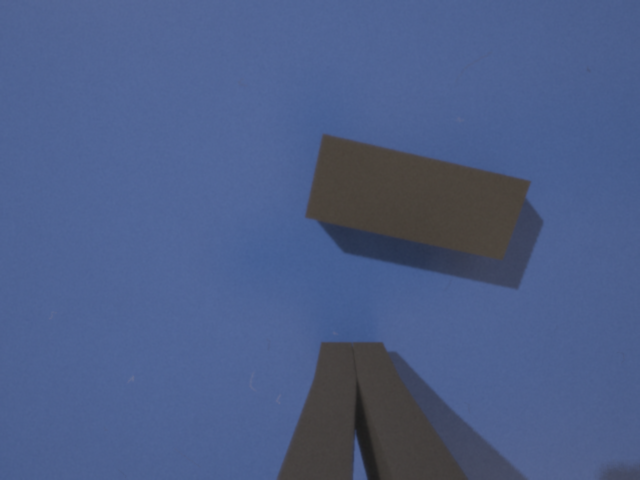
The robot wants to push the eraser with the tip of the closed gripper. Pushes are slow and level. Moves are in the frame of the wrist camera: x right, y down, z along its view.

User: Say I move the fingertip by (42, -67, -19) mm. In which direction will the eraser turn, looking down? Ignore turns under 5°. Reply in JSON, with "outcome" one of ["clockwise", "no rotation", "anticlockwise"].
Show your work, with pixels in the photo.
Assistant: The push goes from (351, 367) to (508, 148).
In the photo, it goes mostly up.
The center of mass is at (411, 195).
The push's line passes right of the center of mass.
Pushing up, right of the center of mass, turns it counterclockwise.
Answer: {"outcome": "anticlockwise"}
